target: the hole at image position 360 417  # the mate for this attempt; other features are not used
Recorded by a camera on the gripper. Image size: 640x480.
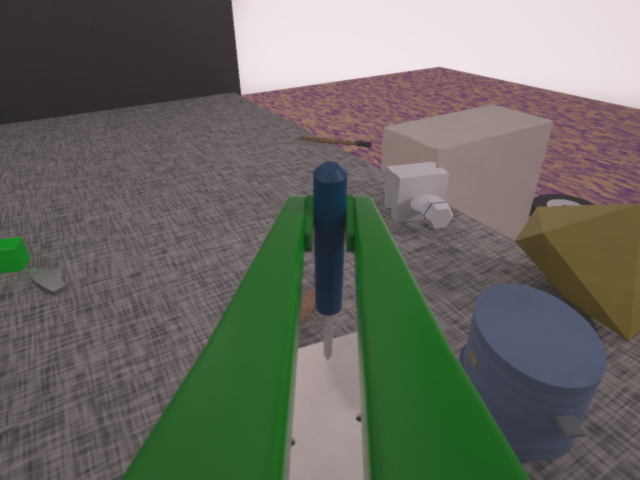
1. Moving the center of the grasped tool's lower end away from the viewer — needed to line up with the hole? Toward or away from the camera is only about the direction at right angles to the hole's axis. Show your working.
Bottom at [327, 360], hole at [360, 417]
Gap along the axis ≈ 28.6 mm
Pushed straight in, it lands at [328, 410]
Its miss has a component of 5.6 px away from the viewer
Scale that way ≈ 2.11 px/mm
Offset = 5.6 / 2.11 = 2.7 mm
Answer: No
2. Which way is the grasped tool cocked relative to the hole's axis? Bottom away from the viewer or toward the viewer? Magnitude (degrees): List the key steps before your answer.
If it were straight, the grasped tool would be seen about 44° from end-on
It's seen about 33° from end-on
Its upper end leans 44 - 33 = 11° toward the viewer, so its bottom points away from the viewer
Answer: 11° away
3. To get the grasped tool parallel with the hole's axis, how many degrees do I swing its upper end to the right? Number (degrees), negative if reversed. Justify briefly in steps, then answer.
Bottom at [327, 360]
50 mm back along its center line: [329, 266]
If it were straight, that would be at [327, 247]
The difference has a component of 3.4 px to the right
At about 3.25 px/mm, that's 3.4 / 3.25 = 1.0 mm
Its upper end leans asin(1.0 / 50) = 1° that way, so its bottom points to the left
Answer: -1
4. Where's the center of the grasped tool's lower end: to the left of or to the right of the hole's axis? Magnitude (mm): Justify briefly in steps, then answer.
Bottom at [327, 360], hole at [360, 417]
Gap along the axis ≈ 28.6 mm
Pushed straight in, it lands at [328, 410]
Its miss has a component of 32.4 px to the left
Scale that way ≈ 2.48 px/mm
Offset = 32.4 / 2.48 = 13.1 mm
Answer: 13.1 mm left
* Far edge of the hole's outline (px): [360, 413]
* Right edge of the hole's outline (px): [365, 417]
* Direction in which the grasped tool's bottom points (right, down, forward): [0.00, 0.75, 0.67]
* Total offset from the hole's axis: 13.4 mm
